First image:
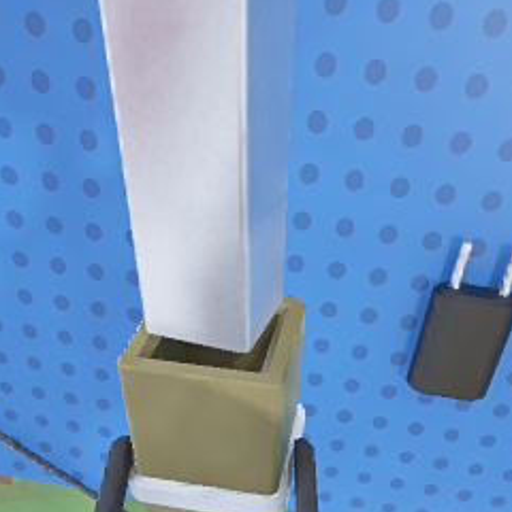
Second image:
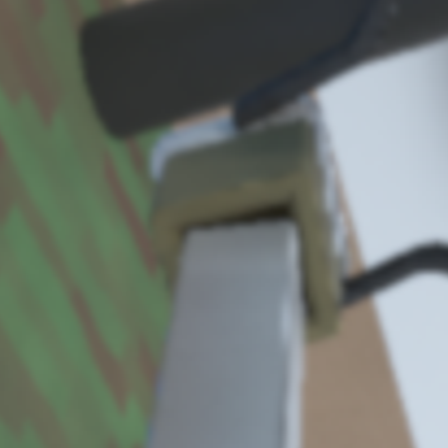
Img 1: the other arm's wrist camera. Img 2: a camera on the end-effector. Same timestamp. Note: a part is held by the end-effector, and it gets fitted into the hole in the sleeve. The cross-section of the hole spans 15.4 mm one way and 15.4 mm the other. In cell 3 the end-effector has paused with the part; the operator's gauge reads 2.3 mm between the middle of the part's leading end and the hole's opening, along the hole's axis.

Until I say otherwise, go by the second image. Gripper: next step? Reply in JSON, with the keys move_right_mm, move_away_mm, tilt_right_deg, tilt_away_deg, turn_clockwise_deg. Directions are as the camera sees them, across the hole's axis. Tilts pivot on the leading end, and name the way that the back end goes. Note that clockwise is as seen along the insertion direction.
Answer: {"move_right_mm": 0.1, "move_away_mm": -0.1, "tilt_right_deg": 0, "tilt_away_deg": 0, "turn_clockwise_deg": -9}
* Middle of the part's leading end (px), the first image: (216,314)
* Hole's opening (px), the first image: (217,329)
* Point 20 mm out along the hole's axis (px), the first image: (211,182)
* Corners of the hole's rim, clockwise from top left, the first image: (180,295), (280,307), (260,367), (147,353)
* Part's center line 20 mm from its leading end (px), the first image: (209,161)
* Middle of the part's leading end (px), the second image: (245,284)
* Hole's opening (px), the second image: (247,277)
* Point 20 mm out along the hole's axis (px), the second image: (240,342)
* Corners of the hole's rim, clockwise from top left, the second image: (177,233), (288,203), (313,318), (209,344)
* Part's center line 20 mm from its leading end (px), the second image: (238,352)
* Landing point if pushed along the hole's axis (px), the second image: (246,277)
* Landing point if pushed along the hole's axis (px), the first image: (217,328)
